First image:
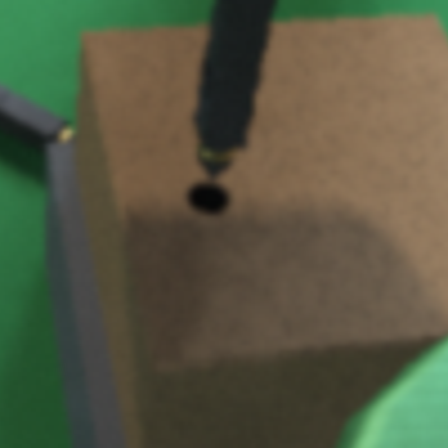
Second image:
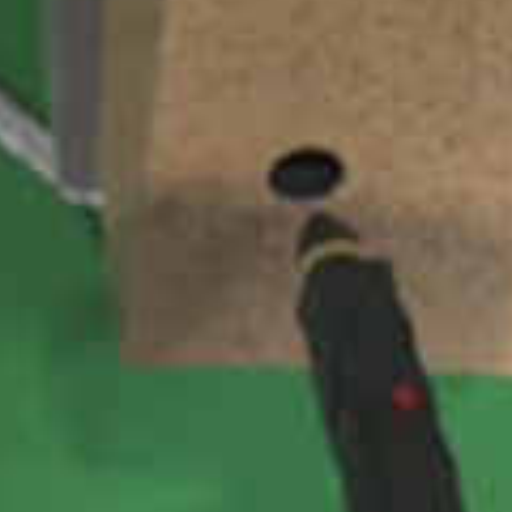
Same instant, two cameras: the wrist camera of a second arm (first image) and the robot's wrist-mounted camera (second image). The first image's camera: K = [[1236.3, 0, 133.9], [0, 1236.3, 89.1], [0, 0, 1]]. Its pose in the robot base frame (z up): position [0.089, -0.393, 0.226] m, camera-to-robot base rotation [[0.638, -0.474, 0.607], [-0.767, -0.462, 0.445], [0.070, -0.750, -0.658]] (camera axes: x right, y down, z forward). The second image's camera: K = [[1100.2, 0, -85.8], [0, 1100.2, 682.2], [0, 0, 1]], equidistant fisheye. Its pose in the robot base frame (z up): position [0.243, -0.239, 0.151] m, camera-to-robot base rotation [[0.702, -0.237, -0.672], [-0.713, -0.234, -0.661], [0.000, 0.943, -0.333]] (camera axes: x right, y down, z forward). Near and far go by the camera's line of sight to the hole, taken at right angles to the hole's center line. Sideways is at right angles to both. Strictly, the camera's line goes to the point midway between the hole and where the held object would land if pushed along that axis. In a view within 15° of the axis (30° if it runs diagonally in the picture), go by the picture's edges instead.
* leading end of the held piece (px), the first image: [212, 173]
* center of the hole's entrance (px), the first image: [208, 197]
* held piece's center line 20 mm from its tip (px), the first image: [229, 81]
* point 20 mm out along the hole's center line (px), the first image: [222, 112]
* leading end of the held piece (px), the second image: [319, 220]
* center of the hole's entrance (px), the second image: [306, 175]
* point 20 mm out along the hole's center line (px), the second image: [349, 334]
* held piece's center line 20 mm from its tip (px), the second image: [372, 387]
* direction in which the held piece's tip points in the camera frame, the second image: [-0.03, -0.93, 0.37]
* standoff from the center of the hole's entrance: 6.1 mm
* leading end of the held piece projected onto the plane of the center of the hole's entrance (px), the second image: [306, 176]
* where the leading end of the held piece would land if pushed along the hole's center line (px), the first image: [208, 198]

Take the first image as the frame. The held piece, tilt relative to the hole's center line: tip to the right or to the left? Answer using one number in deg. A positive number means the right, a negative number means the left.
-1

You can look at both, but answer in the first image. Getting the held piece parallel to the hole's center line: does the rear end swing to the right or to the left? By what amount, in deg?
1° left

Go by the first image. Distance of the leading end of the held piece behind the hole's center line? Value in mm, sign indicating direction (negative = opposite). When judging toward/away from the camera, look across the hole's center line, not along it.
-0.1

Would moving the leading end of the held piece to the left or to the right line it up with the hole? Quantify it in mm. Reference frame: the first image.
0.0 mm

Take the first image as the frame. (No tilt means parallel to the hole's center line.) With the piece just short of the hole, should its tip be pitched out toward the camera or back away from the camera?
Back away from the camera

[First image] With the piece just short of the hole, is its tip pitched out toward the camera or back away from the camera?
Out toward the camera
